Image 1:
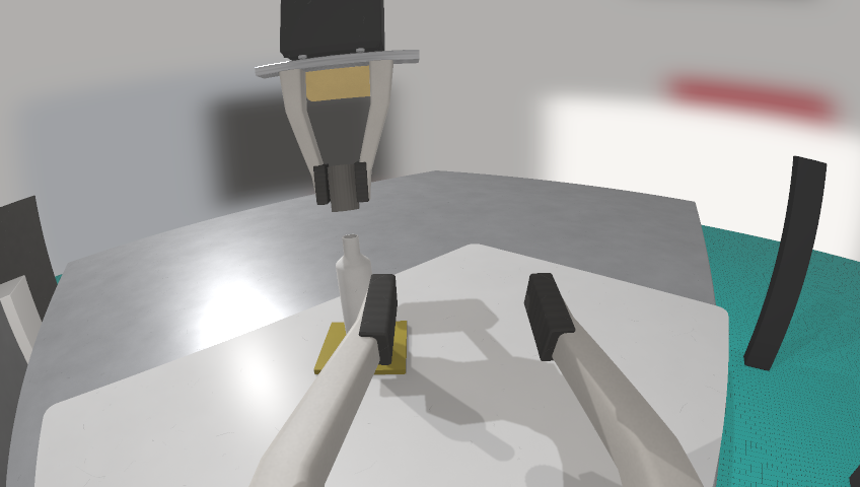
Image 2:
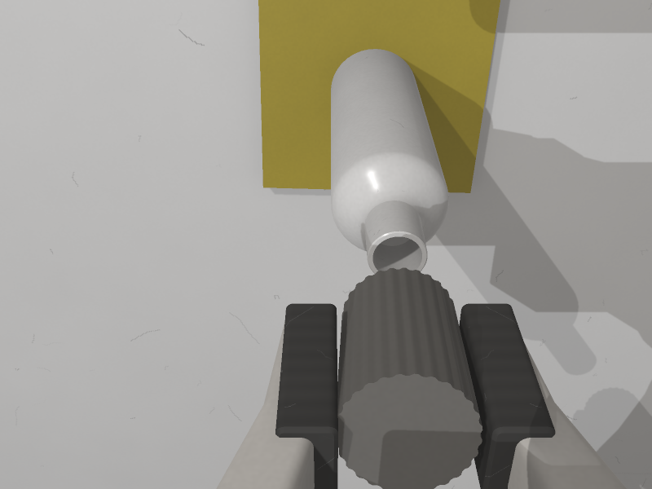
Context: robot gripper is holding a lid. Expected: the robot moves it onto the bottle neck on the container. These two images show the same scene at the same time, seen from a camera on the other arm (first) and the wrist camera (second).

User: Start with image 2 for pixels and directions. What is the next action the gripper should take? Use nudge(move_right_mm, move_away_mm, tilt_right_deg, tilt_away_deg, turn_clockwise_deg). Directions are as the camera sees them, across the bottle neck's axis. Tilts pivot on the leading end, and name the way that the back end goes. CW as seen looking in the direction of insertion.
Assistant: nudge(1.2, 0.4, 1, 9, 0)
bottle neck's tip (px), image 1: [350, 236]
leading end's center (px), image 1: [345, 210]
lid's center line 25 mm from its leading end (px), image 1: [341, 171]
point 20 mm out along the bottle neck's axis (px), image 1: [347, 206]
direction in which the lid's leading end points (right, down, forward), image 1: [0.09, 0.98, 0.17]
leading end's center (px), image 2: [398, 318]
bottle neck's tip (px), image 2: [397, 257]
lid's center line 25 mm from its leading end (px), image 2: [406, 418]
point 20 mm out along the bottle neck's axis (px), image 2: [407, 329]
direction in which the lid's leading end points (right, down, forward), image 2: [0.05, -0.40, 0.91]
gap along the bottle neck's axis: 17.6 mm
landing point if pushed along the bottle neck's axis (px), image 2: [390, 256]
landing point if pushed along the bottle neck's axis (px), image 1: [348, 236]
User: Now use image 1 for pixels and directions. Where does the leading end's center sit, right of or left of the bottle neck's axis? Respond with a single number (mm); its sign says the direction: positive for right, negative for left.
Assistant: -1.2
